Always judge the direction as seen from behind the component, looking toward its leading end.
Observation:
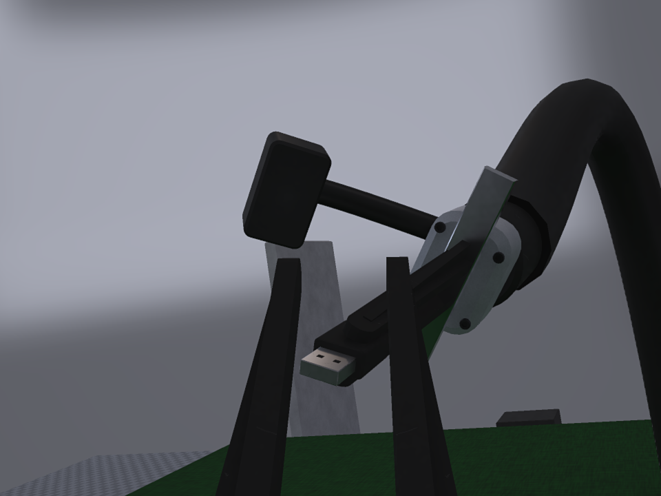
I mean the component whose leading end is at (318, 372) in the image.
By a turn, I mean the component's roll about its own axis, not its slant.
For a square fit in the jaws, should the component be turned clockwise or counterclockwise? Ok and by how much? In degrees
16 degrees counterclockwise
